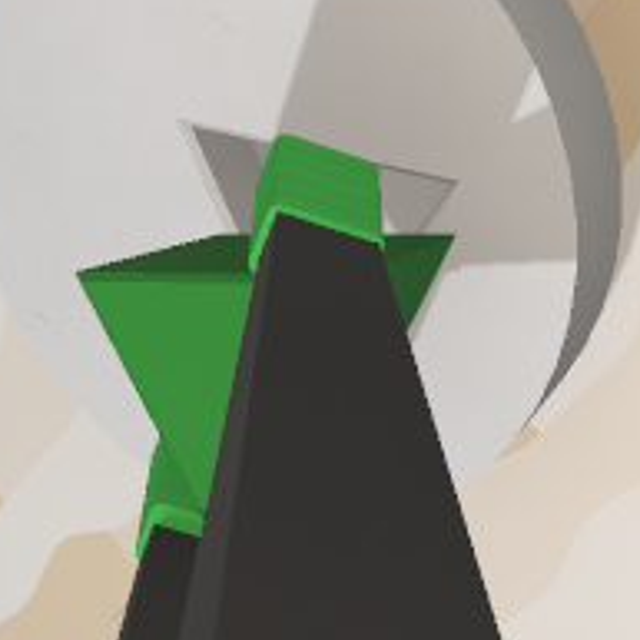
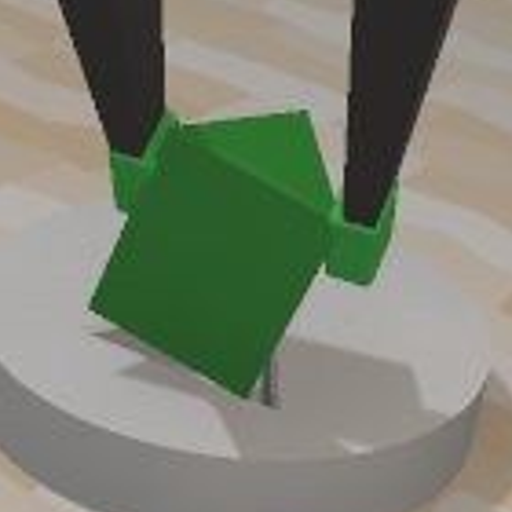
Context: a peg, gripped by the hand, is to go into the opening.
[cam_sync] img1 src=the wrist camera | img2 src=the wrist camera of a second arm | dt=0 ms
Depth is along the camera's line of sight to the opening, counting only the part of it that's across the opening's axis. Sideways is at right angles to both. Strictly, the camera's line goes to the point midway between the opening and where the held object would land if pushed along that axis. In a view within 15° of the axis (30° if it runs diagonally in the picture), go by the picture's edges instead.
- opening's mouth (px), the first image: [307, 235]
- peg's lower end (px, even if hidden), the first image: [340, 306]
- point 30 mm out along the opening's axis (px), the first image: [166, 334]
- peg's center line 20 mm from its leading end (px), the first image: [277, 335]
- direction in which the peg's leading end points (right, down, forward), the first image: [0.36, 0.08, 0.93]
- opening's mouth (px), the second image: [209, 341]
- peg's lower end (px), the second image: [183, 331]
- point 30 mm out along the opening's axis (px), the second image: [230, 178]
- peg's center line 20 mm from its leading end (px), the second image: [230, 237]
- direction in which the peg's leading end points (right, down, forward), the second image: [-0.33, 0.68, 0.65]
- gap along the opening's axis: 5.9 mm
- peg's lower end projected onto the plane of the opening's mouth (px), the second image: [179, 362]
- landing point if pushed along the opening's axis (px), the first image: [363, 287]
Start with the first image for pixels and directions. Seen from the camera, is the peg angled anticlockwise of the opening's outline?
Yes
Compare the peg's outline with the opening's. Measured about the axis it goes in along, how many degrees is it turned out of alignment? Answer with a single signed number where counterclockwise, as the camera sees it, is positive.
+11 degrees
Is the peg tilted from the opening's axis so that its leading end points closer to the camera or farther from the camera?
farther
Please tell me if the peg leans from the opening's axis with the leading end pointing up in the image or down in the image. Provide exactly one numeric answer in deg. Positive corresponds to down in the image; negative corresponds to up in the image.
6
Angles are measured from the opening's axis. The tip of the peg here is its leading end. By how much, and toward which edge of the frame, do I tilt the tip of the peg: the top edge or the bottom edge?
6° toward the top edge
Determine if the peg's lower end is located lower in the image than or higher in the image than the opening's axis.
lower
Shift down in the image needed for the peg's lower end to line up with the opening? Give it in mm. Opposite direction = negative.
-8.9
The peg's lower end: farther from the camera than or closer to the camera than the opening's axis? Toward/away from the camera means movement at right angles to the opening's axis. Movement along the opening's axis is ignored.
closer
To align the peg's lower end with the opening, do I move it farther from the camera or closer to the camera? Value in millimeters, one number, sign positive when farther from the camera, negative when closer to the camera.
2.2
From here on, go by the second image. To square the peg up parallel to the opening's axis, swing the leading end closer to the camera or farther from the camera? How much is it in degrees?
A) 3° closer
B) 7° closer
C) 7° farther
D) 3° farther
B
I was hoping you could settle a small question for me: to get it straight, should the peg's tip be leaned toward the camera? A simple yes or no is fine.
Yes
